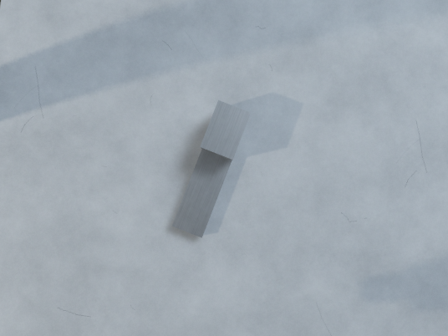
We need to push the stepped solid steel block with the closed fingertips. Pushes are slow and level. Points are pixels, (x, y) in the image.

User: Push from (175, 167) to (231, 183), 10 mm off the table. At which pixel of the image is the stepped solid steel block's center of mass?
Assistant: (217, 153)

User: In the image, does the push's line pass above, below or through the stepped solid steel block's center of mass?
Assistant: Below it

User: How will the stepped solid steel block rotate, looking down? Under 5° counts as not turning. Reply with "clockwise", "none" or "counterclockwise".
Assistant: counterclockwise
